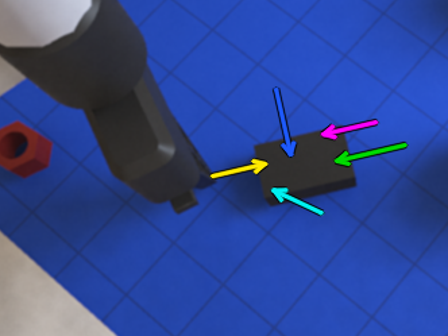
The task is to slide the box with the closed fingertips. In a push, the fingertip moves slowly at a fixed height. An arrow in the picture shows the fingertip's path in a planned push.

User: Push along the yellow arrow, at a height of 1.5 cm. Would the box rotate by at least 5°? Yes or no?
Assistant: No
